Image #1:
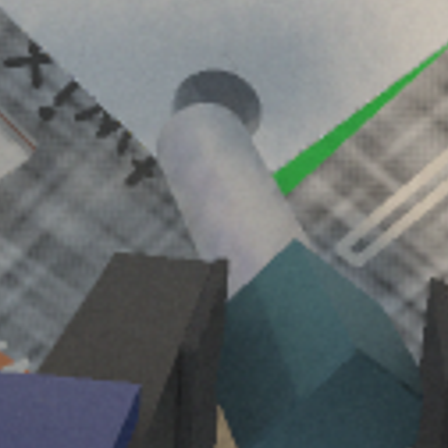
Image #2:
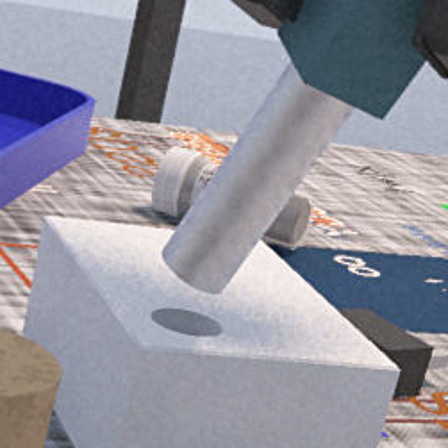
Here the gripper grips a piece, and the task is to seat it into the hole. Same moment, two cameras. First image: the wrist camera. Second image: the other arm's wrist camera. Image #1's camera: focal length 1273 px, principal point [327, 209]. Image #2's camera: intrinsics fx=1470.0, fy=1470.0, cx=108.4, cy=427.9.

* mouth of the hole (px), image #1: [217, 110]
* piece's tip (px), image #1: [201, 144]
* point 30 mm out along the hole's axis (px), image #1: [188, 211]
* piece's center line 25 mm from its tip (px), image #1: [246, 234]
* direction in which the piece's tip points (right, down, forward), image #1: [-0.32, -0.53, 0.79]
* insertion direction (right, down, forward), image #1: [0.06, -0.52, 0.85]
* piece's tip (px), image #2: [193, 269]
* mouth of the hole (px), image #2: [186, 322]
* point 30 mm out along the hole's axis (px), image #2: [222, 169]
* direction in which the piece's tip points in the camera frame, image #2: [-0.50, 0.70, 0.52]
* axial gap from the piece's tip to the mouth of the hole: 10 mm
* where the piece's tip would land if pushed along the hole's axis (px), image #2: [181, 320]
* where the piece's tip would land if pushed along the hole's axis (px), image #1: [210, 112]
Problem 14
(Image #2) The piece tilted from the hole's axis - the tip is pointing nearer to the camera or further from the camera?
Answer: further
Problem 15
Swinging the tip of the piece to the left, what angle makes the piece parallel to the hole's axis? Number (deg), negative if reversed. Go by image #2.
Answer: -20.1
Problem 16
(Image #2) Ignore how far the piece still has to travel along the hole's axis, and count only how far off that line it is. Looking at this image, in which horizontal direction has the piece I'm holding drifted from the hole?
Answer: To the left.
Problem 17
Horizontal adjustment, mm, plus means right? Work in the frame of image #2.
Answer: 1 mm
